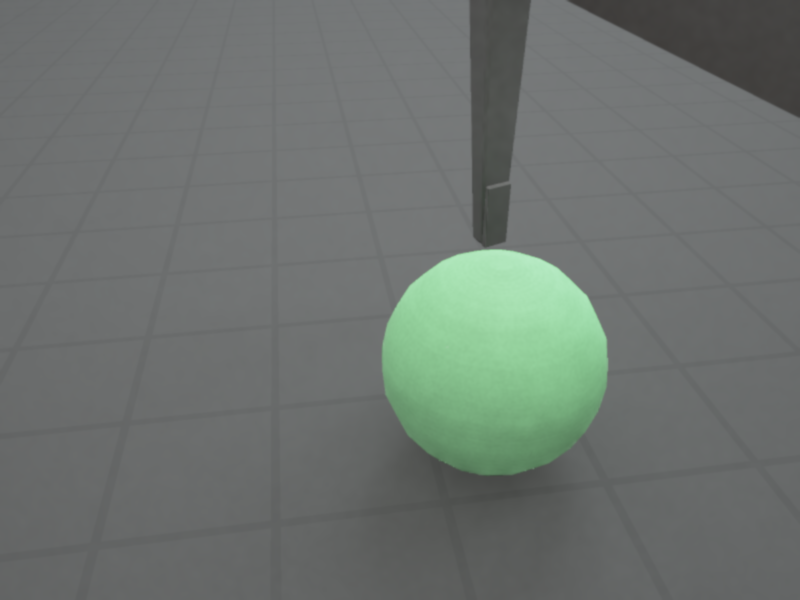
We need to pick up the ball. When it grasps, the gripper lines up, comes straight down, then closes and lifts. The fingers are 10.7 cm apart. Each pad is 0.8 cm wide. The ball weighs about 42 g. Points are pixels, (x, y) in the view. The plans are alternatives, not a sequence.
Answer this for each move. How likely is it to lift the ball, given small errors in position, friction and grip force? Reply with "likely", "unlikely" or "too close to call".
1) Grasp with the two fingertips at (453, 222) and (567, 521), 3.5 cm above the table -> too close to call
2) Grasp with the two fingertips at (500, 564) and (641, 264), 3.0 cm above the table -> unlikely
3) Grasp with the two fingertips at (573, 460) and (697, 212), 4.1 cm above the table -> unlikely
